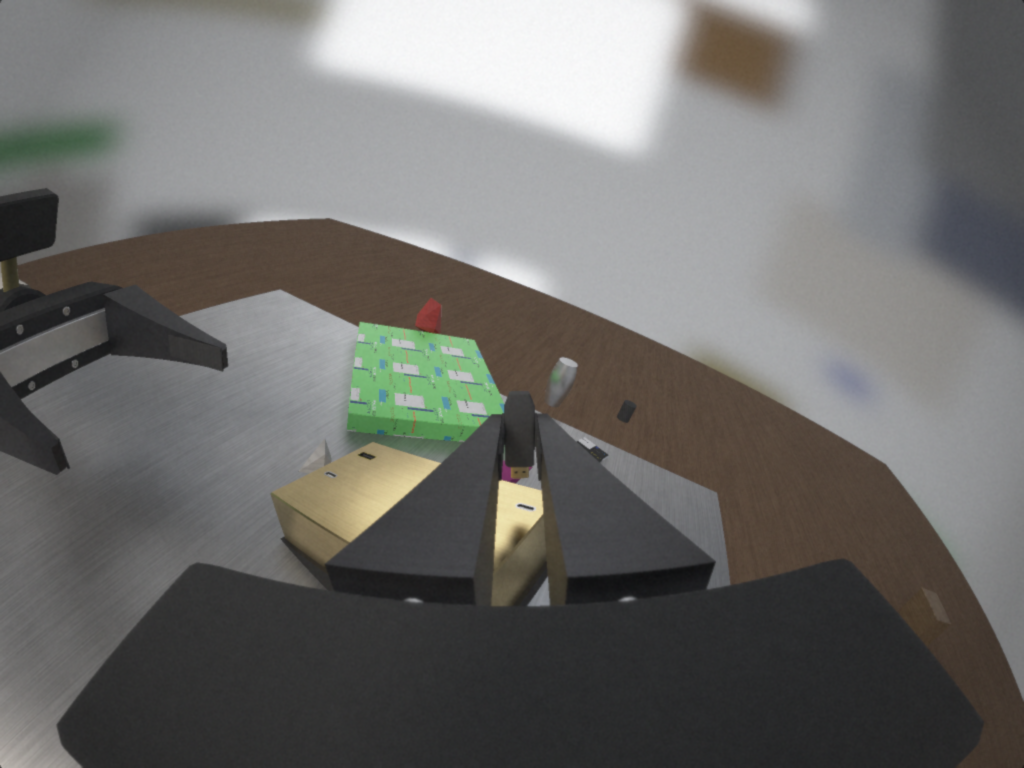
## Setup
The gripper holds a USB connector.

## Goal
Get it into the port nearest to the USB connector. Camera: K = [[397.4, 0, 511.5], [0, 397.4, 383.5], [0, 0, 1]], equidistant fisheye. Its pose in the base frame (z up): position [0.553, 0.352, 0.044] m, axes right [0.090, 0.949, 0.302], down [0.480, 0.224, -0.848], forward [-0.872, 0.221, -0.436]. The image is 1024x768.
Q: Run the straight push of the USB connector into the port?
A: Not yet. Turn the USB connector 28° clockwise, as seen from its rear end. Shift the USB connector 2.4 mm right and 4.1 mm closer to the camera. Then guide it straight in.
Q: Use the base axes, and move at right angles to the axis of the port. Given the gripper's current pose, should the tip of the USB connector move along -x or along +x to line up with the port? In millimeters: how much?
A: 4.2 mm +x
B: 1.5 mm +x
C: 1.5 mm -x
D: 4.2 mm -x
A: A
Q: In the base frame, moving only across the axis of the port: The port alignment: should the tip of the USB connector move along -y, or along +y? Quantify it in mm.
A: 1.6 mm +y
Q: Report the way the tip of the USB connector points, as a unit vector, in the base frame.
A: [0.22, 0.29, -0.93]
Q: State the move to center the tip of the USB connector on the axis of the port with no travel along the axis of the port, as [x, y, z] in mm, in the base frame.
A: [4.2, 1.6, 1.5]
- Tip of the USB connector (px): (520, 477)
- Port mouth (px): (525, 507)
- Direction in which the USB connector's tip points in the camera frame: [0.02, 0.96, 0.28]
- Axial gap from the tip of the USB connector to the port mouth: 14.0 mm
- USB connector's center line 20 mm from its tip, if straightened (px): (519, 437)
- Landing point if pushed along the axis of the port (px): (520, 502)
